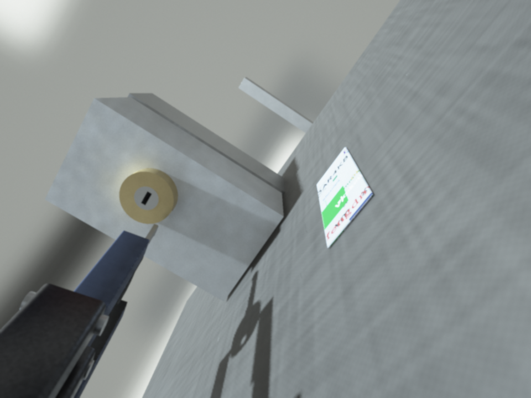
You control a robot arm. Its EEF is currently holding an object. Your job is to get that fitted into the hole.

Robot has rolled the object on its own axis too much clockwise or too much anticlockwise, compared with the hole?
anticlockwise
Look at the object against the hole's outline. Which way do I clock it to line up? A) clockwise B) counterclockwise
A
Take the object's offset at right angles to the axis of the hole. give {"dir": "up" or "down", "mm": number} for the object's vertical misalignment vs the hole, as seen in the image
{"dir": "down", "mm": 13.7}
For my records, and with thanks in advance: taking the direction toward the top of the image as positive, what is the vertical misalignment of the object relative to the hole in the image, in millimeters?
-13.7 mm
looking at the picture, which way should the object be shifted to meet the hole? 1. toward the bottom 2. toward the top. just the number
2
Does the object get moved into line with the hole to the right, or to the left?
left
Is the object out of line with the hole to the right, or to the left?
right
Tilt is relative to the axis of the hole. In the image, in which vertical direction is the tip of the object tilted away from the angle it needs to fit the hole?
Up
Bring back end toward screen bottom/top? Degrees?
Toward screen top, 6.0°
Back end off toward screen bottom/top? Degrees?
Toward screen bottom, 6.0°
